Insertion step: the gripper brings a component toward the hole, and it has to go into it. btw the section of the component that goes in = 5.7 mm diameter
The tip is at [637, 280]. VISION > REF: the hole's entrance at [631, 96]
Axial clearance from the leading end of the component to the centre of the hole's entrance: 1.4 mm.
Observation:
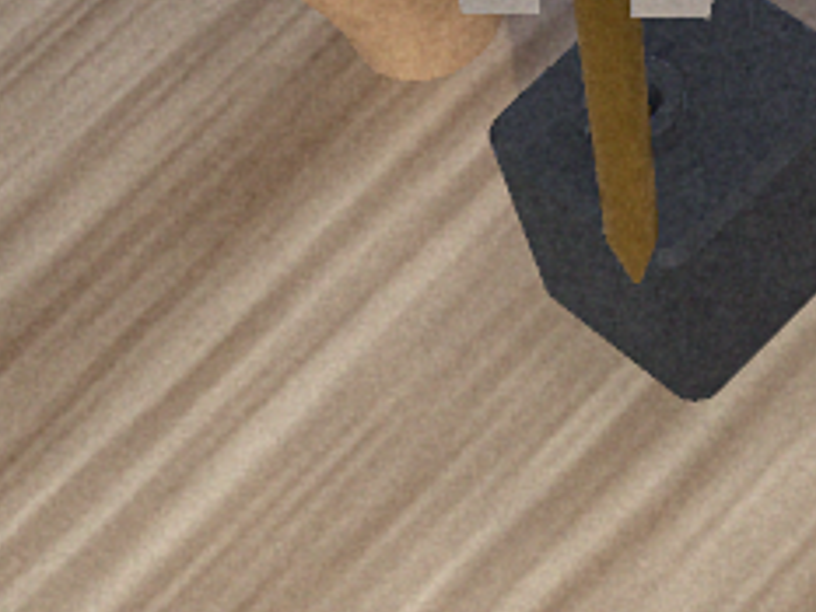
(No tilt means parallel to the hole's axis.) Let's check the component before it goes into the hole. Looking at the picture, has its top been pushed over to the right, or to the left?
Right
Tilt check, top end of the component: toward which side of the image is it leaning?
Right
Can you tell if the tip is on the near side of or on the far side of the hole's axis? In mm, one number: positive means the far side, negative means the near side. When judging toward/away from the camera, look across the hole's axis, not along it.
-26.0
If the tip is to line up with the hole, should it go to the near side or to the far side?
far side
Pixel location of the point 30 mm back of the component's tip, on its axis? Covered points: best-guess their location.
[615, 84]
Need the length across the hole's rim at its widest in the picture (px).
58 px
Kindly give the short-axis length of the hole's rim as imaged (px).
46 px
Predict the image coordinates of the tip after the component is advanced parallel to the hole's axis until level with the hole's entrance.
[639, 288]
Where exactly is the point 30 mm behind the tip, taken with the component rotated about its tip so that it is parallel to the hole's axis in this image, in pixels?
[586, 93]
